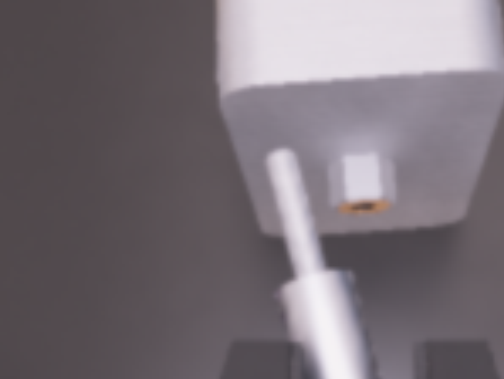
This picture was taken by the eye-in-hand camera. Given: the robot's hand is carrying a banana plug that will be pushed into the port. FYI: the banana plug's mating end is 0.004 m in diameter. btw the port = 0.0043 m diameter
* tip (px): (278, 154)
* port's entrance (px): (363, 206)
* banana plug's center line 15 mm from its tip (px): (307, 261)
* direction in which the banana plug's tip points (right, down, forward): [-0.26, -0.90, 0.35]

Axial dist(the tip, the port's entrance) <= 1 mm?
yes
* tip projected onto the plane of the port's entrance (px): (278, 151)
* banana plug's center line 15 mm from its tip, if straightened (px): (285, 266)
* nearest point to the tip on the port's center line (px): (364, 209)

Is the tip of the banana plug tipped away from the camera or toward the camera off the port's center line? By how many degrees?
2° away

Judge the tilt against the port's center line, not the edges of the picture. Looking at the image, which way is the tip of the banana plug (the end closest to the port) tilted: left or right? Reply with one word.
left

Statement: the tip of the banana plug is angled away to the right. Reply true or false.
false

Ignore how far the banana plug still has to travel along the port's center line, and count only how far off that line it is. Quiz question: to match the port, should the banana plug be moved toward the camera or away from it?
Away from it

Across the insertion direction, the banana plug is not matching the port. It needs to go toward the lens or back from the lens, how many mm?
Back from the lens, 31.5 mm.
